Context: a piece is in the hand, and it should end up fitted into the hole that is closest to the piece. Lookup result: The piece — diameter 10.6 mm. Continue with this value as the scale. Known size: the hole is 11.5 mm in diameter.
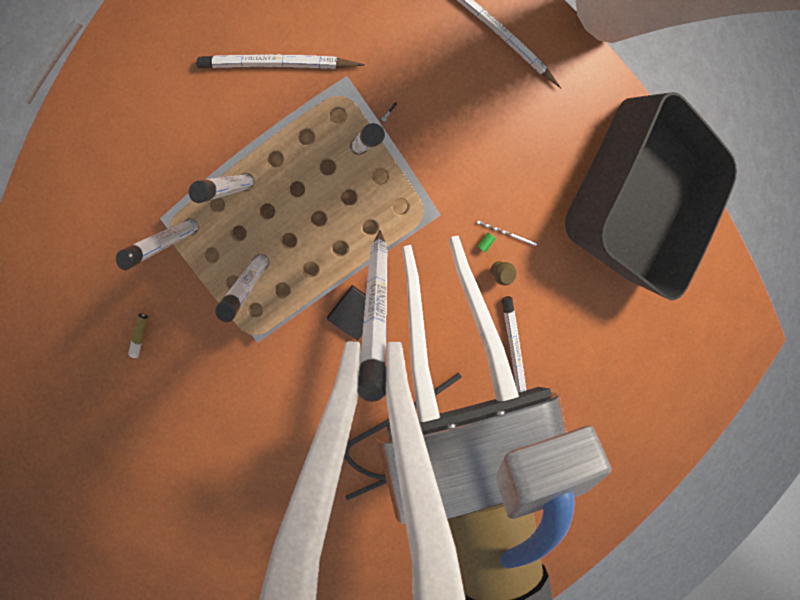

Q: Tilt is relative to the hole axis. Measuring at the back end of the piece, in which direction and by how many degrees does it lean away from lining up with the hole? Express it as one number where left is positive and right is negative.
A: +7°
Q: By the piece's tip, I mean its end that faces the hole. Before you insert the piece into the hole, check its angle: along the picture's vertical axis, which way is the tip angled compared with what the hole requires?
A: Up
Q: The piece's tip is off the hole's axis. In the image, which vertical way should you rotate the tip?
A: Down
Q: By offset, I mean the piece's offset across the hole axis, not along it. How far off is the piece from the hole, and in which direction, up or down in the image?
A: 3 mm up
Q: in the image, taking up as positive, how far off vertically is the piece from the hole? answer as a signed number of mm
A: +3 mm
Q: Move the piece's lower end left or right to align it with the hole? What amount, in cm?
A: Left, 0.3 cm
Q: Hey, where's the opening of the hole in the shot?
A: (370, 227)
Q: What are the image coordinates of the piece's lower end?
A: (380, 230)
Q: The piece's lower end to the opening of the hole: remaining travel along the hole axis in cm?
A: Can't tell exactly when looking along the axis: roughly 3.1 to 6.2 cm. A side view would help.
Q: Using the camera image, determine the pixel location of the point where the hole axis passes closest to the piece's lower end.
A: (375, 236)
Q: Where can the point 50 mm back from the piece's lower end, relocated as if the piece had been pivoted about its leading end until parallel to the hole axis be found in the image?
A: (390, 245)
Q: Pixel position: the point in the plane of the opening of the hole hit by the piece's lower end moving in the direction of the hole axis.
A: (374, 223)
